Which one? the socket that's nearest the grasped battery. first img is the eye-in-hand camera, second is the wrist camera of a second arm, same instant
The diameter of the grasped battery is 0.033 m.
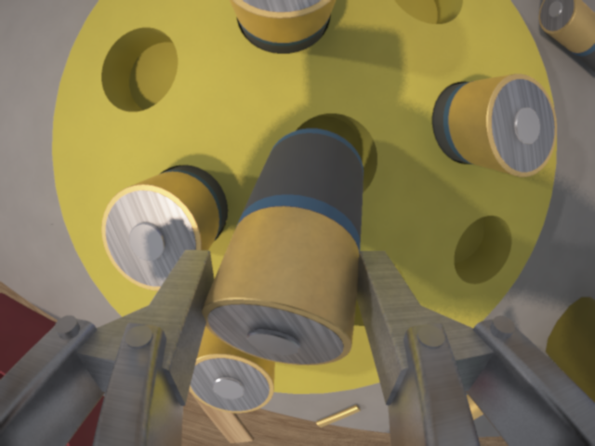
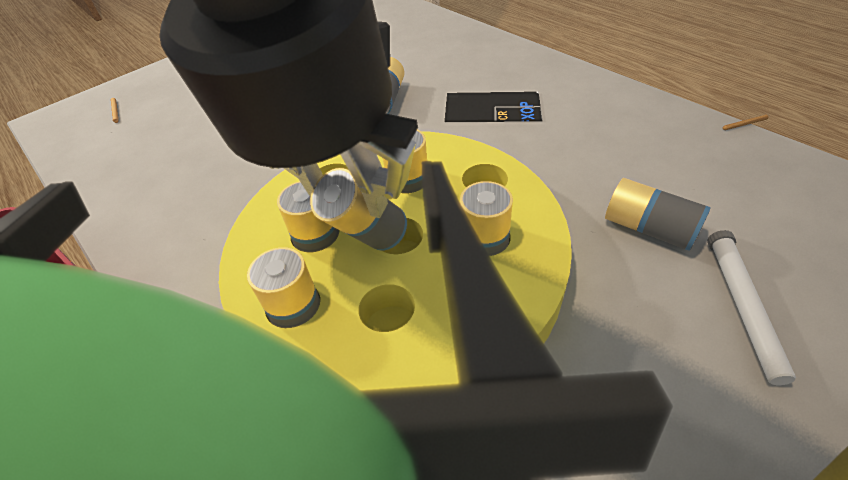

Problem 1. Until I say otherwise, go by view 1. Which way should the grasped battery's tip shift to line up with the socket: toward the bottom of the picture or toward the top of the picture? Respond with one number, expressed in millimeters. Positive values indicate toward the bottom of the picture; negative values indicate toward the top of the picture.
-2.8

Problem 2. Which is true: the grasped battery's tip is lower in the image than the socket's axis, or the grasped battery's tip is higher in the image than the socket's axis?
lower

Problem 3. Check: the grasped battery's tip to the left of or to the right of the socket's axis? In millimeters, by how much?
7.1 mm left

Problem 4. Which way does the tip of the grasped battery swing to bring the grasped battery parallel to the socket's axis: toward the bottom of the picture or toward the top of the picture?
down

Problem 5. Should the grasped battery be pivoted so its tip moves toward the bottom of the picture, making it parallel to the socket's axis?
yes
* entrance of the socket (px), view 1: (332, 160)
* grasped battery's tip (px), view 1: (315, 170)
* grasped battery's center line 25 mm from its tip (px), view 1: (302, 221)
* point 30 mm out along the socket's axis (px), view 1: (348, 171)
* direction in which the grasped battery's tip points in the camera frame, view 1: [0.18, -0.70, 0.69]
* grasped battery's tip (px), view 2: (385, 227)
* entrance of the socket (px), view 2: (398, 235)
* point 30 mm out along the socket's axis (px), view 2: (393, 204)
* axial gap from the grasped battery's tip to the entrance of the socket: 8.3 mm
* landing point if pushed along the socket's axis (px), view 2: (387, 235)
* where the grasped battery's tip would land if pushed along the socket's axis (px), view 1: (313, 167)
